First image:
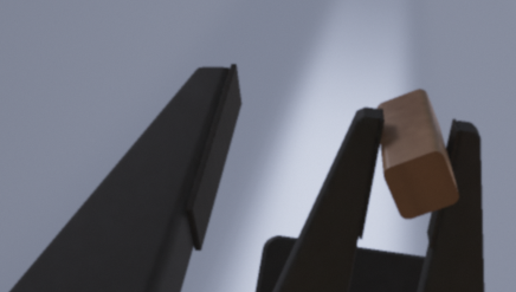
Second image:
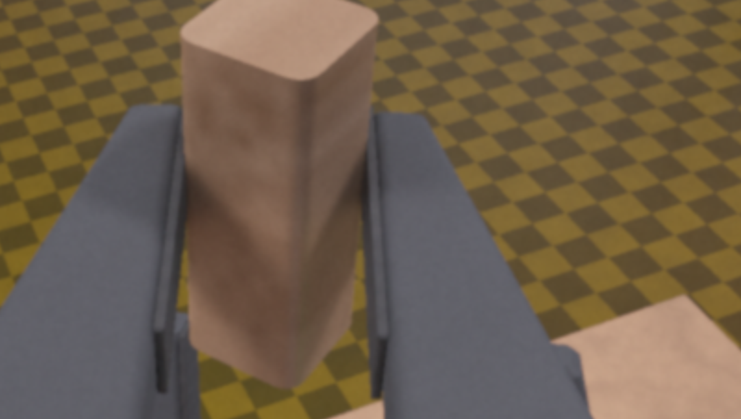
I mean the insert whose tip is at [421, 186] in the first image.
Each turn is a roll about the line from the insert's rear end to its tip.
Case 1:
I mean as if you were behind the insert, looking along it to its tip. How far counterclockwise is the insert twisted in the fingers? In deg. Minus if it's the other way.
-30.8
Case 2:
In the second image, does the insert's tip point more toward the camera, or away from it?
away
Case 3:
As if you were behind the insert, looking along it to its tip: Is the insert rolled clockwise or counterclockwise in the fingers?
clockwise
